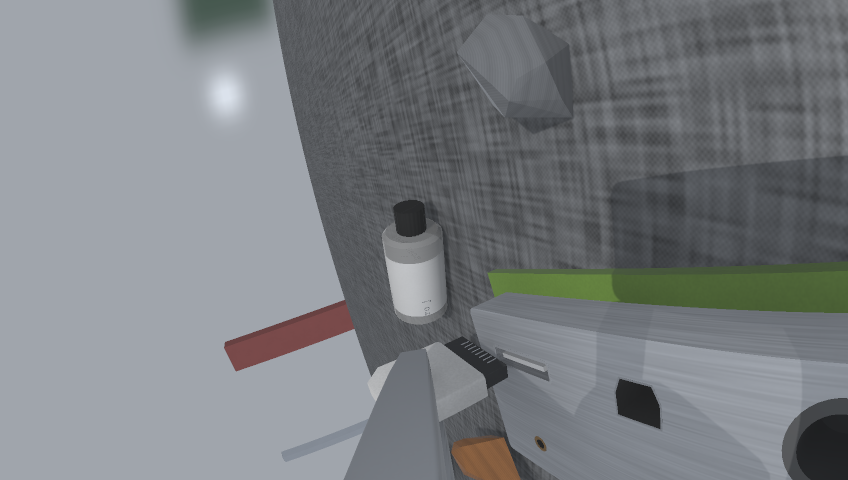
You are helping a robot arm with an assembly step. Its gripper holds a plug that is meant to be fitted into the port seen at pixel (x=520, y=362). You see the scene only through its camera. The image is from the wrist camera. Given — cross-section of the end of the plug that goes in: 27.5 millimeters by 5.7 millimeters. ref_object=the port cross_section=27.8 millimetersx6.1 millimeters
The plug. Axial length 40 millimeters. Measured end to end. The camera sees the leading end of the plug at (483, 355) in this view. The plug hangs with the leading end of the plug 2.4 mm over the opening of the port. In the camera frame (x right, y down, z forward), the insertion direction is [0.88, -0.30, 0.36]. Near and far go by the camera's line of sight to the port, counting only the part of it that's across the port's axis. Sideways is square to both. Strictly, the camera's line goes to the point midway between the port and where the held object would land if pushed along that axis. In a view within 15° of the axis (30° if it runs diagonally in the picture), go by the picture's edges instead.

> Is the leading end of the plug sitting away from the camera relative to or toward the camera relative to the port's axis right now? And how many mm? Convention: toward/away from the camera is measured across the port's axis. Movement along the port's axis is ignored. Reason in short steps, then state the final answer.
Leading end at (483, 355), port at (520, 362)
Gap along the axis ≈ 2.4 mm
Pushed straight in, it lands at (489, 352)
Its miss has a component of 22.0 px away from the camera
Scale that way ≈ 1.27 px/mm
Offset = 22.0 / 1.27 = 17.3 mm
So: Away, 17.3 mm
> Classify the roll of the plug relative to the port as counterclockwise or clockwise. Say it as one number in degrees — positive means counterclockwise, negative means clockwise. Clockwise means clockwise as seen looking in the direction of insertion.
-13
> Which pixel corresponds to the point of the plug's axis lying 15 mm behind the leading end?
(448, 373)
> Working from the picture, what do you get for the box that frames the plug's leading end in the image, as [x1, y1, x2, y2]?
[462, 335, 508, 377]
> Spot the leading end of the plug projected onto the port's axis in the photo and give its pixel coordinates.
(514, 366)
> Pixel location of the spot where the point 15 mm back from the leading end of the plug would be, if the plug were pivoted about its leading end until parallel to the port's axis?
(447, 373)
